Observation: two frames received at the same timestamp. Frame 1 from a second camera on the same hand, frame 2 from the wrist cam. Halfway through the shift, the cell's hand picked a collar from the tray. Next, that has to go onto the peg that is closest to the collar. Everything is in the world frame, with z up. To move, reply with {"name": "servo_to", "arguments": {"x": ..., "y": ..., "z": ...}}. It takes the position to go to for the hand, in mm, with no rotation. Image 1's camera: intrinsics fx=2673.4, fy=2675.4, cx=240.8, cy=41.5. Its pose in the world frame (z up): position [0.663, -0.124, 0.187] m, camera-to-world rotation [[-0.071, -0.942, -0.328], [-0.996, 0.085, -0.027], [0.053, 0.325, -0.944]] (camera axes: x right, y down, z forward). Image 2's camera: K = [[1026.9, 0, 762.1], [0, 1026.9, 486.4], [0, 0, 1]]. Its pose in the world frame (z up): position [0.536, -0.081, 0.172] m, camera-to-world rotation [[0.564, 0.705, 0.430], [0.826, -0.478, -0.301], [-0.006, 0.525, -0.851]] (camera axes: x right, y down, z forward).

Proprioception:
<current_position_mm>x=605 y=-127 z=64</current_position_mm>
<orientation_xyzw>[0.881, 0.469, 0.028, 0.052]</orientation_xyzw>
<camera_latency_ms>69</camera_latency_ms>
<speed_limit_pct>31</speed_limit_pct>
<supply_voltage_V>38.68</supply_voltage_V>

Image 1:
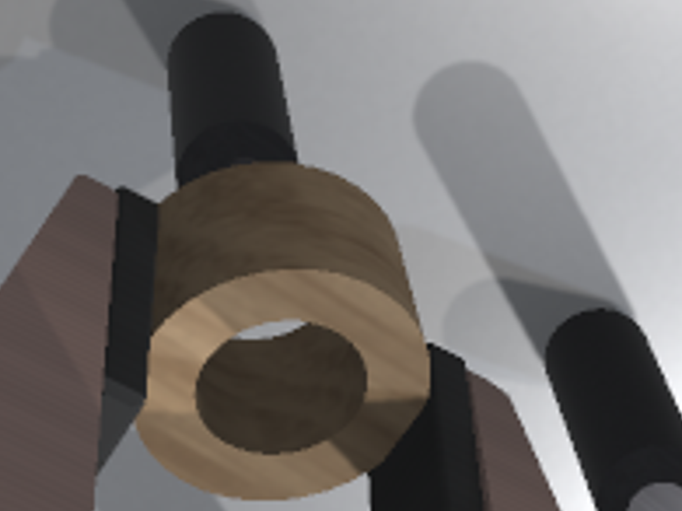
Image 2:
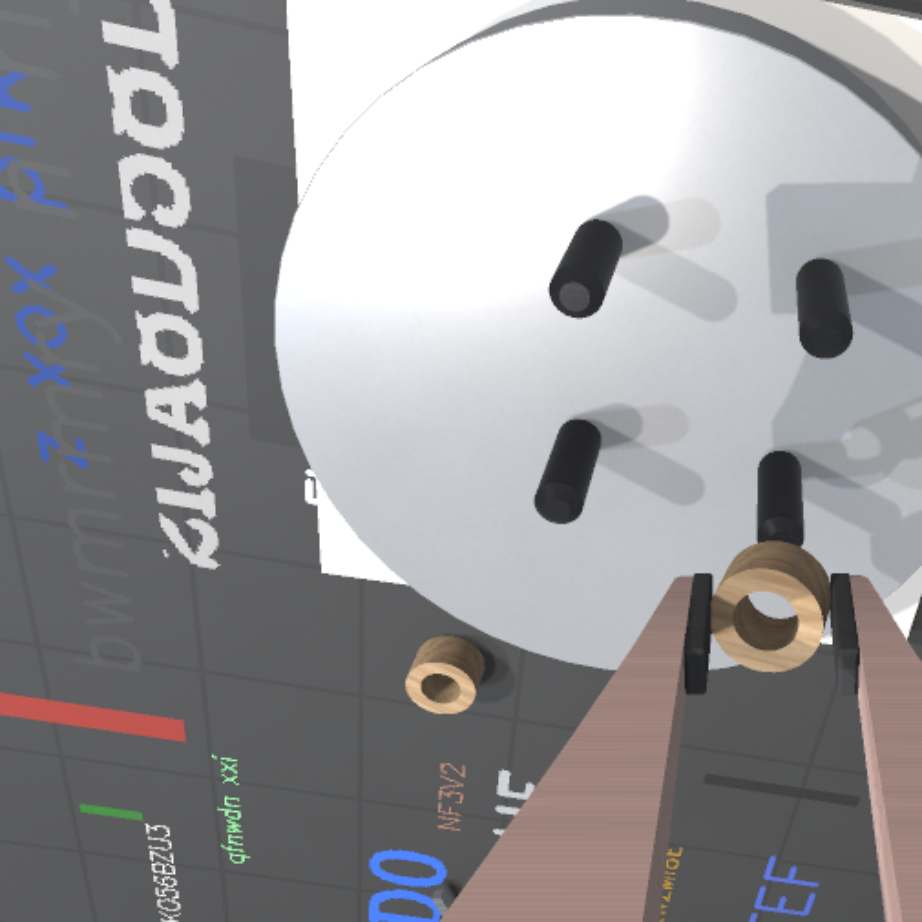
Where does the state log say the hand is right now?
x=605 y=-127 z=64
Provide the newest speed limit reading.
31%
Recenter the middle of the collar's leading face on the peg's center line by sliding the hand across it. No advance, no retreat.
{"name": "servo_to", "arguments": {"x": 605, "y": -127, "z": 64}}
